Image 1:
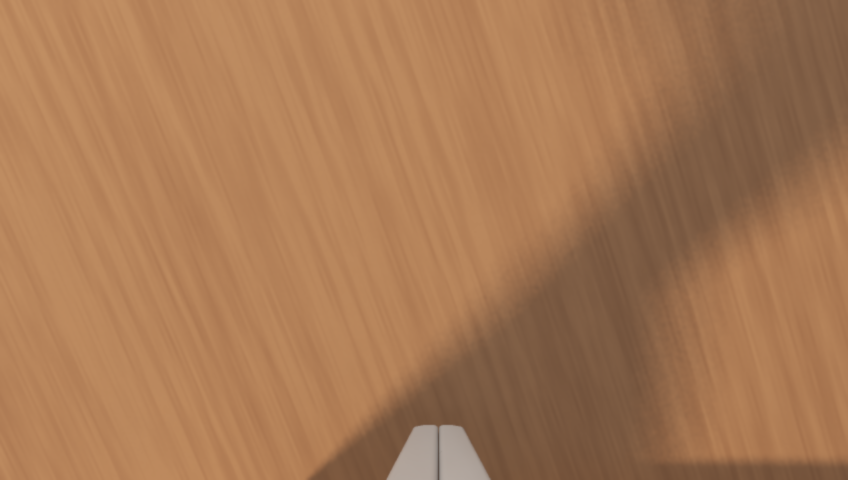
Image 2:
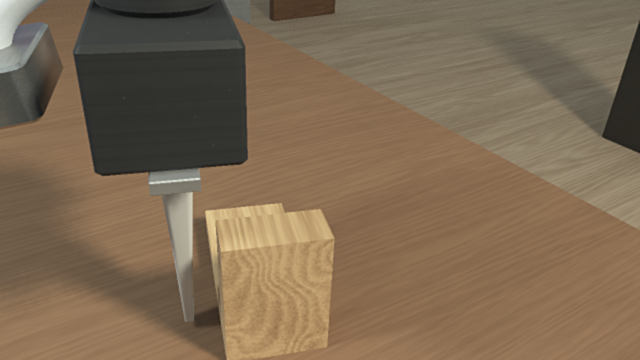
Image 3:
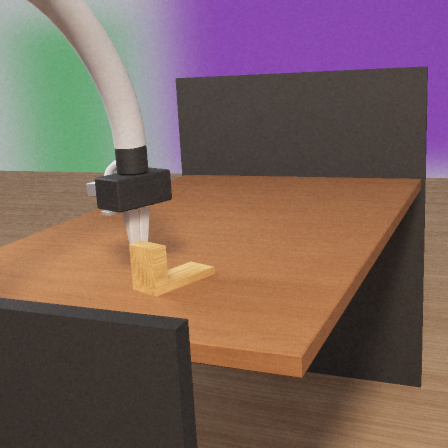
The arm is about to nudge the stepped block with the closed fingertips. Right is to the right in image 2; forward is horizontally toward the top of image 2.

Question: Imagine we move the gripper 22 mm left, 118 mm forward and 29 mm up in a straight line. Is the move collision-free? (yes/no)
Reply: yes
